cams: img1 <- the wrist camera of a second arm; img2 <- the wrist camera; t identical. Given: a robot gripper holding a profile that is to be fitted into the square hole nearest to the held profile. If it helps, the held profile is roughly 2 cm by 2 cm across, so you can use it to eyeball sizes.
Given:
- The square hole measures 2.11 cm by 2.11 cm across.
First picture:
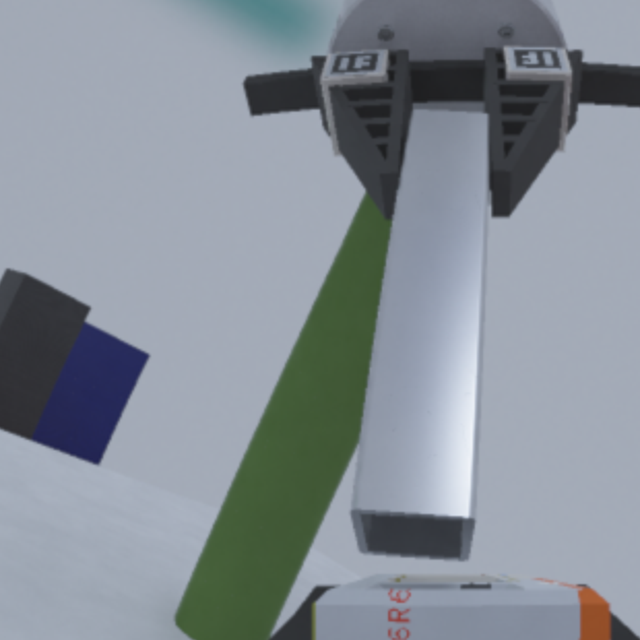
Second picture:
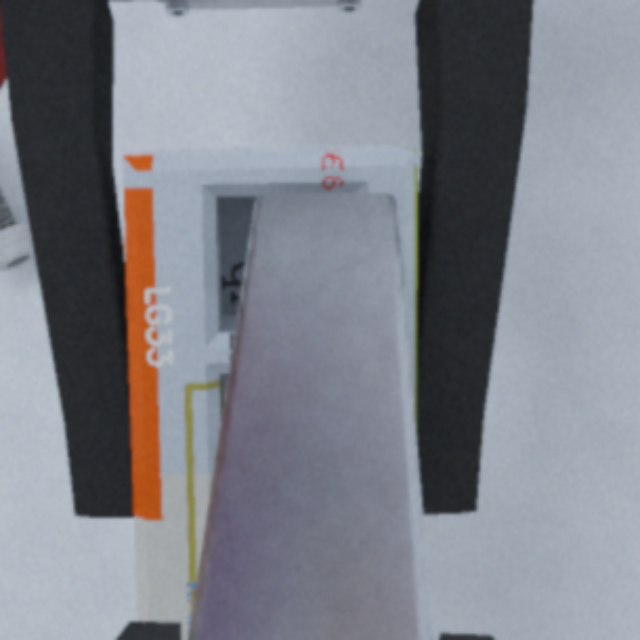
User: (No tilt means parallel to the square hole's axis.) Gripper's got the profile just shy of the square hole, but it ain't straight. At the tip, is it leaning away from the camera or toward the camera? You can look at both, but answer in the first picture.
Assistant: Toward

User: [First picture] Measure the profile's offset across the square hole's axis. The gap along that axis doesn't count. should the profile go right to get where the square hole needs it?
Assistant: yes

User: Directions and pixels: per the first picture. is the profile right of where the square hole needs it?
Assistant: no

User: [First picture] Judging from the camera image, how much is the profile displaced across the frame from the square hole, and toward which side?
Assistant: 5.5 mm toward the left

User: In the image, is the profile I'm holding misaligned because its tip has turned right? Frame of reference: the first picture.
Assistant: No

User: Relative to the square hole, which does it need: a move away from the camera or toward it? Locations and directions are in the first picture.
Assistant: away

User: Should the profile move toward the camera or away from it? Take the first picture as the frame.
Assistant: away

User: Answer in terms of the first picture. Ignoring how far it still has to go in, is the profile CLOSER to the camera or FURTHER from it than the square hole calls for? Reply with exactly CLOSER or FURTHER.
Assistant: CLOSER
